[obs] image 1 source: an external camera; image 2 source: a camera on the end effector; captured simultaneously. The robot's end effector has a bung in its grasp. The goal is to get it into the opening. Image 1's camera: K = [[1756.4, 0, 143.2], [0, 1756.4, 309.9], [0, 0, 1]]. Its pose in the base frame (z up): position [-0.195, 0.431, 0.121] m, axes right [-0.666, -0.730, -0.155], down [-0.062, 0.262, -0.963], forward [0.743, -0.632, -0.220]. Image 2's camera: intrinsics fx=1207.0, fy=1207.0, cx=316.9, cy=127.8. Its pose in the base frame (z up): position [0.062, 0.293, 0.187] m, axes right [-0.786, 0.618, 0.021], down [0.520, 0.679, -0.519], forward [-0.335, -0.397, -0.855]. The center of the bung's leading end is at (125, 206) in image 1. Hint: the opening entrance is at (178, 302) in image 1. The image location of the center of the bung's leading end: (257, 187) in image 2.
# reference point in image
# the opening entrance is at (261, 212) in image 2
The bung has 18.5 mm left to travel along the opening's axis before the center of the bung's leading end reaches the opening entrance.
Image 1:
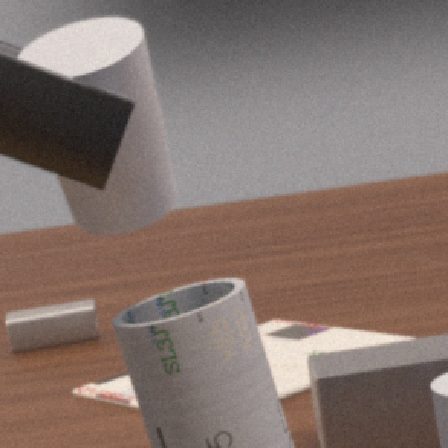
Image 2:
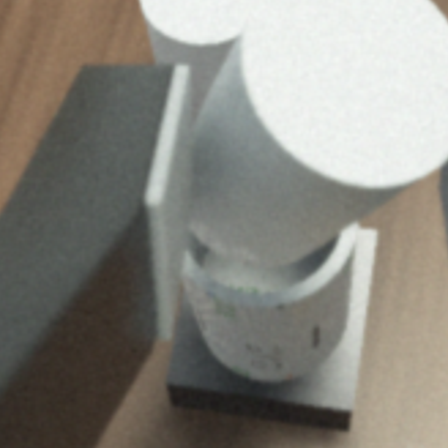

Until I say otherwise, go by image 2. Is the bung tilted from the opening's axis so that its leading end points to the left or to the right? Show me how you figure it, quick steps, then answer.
Leading end at (257, 187)
20 mm back along its center line: (321, 114)
If it were straight, that would be at (247, 111)
The difference has a component of 73.5 px to the right
At about 10.89 px/mm, that's 73.5 / 10.89 = 6.7 mm
Its tail end leans asin(6.7 / 20) = 20° that way, so its leading end points to the left
So: left
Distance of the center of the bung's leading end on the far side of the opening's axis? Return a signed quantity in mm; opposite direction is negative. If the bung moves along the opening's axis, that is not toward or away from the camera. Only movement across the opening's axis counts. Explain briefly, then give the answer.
Image 2: leading end at (257, 187), opening at (261, 212)
Image 1: leading end at (125, 206), opening at (178, 302)
Let g be the gap along the axis, d the offset away from image 2's camera, and s the offset to the right in image 2
s ≈ -0.2 mm
In image 2 it looks 2.7 mm out along the axis: 0.33 g + 0.94 d = 2.7
In image 1 it looks 18.0 mm out along the axis: 0.98 g + 0.03 d - 0.2 s = 18.0
Solving: g = 18.4 mm, d = -3.6 mm
So: -3.6
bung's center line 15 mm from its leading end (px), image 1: (102, 128)
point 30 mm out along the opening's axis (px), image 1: (126, 134)
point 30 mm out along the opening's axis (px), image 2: (249, 112)
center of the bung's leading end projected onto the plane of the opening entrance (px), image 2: (264, 240)
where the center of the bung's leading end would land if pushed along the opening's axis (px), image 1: (157, 309)
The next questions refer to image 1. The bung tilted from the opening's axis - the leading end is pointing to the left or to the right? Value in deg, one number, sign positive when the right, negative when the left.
-1
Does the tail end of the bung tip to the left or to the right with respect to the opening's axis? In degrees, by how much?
1° right
